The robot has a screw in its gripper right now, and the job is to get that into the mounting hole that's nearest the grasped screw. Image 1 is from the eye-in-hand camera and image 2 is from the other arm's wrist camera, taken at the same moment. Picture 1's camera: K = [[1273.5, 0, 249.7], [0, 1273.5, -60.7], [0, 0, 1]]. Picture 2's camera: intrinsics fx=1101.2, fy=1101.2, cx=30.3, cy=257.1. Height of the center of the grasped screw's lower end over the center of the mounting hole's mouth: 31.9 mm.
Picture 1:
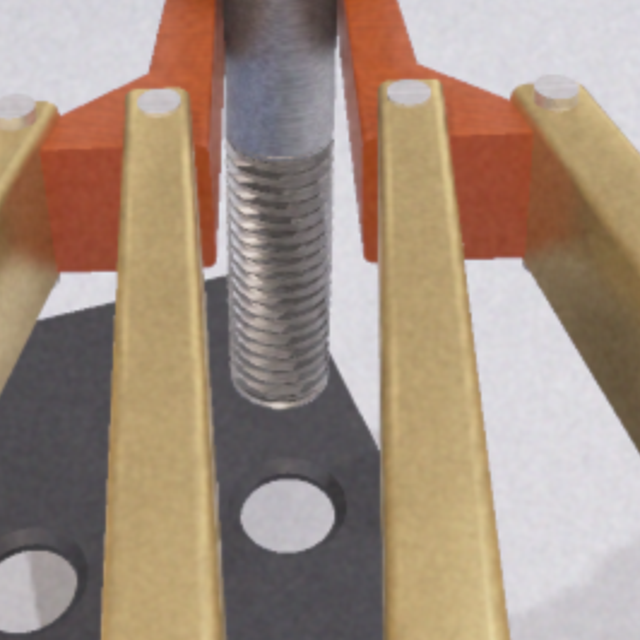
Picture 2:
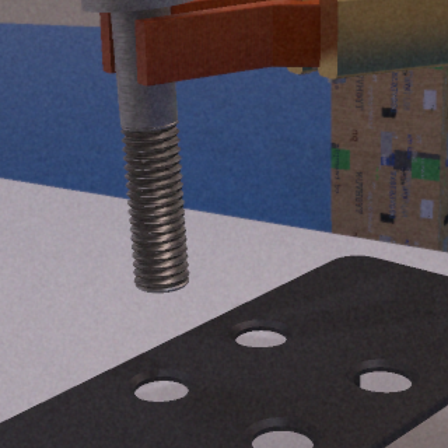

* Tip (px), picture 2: [162, 283]

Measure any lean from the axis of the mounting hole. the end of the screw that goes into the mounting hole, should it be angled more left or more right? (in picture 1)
right

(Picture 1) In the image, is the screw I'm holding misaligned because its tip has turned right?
No
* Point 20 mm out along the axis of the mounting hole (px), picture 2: [156, 323]

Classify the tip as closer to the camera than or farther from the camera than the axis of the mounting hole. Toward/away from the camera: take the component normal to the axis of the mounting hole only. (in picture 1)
Closer

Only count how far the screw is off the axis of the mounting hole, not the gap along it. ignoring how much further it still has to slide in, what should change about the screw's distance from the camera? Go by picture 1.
make it farther
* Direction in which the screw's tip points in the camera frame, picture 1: [0.01, 0.90, 0.43]
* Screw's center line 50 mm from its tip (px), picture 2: [148, 110]
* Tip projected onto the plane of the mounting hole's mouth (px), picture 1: [285, 516]
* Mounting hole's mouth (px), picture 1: [287, 505]
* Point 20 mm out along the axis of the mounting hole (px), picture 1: [283, 418]
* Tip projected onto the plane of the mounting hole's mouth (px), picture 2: [168, 383]
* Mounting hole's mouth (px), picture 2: [161, 384]
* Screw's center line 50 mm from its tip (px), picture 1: [279, 108]
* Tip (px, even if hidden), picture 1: [279, 374]
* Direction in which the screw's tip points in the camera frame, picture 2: [0.11, 0.94, 0.33]

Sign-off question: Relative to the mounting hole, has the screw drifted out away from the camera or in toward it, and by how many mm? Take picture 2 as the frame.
Out away from the camera, 1 mm

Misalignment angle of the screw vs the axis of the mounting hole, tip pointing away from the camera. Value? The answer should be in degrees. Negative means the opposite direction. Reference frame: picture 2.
-2

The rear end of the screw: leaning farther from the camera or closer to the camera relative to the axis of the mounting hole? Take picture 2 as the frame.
Farther
